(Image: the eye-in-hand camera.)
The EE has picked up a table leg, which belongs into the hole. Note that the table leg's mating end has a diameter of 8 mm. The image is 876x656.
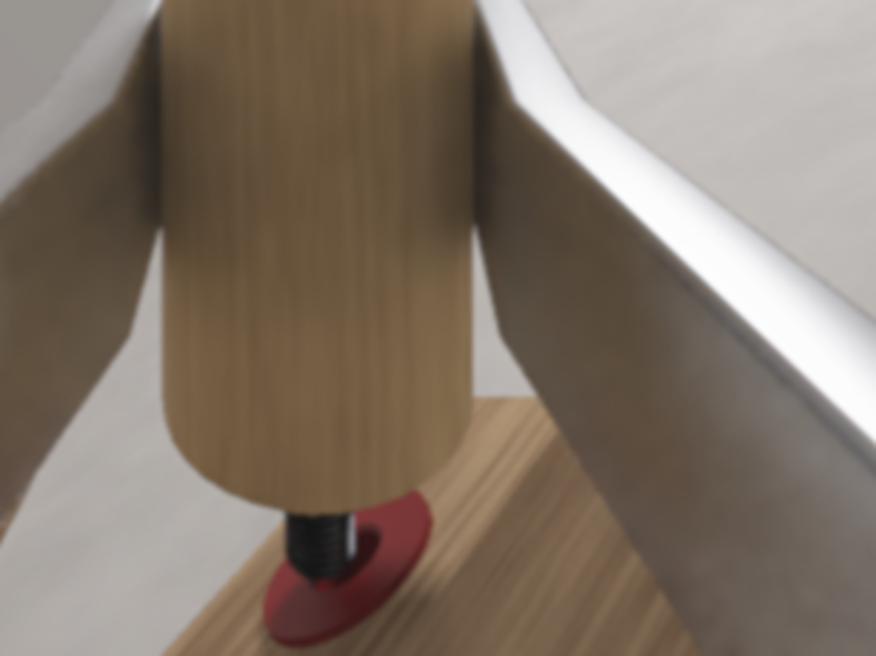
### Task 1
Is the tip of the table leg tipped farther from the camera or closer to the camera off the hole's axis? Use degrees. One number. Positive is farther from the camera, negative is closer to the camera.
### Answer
27

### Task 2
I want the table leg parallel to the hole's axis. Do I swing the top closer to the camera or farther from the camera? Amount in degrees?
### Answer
Farther, 27°

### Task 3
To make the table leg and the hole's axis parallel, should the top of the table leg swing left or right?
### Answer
Left

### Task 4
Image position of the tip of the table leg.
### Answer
(319, 551)

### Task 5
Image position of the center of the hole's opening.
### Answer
(345, 556)

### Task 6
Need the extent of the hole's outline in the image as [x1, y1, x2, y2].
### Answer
[311, 526, 378, 588]

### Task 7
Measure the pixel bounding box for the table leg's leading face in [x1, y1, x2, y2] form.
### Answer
[285, 523, 353, 582]

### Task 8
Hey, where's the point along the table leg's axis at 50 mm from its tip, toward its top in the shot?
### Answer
(317, 147)

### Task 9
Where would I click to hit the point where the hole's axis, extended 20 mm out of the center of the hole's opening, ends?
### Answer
(258, 396)

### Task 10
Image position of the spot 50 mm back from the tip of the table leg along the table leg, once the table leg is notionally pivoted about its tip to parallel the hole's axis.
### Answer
(107, 158)

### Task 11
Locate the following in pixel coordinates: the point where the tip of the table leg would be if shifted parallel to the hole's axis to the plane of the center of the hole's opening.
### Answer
(328, 569)

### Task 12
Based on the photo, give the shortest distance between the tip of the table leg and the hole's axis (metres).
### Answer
0.0022 m
